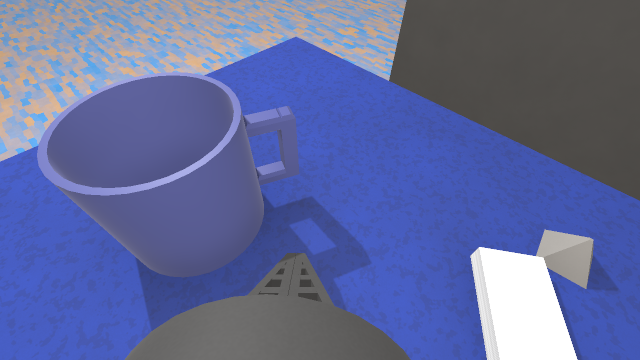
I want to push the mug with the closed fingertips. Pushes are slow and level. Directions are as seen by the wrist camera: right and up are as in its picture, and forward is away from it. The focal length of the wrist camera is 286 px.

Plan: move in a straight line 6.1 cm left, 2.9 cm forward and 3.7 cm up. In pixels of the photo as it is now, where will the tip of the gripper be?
(199, 187)

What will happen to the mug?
It slides along with almost no turn.
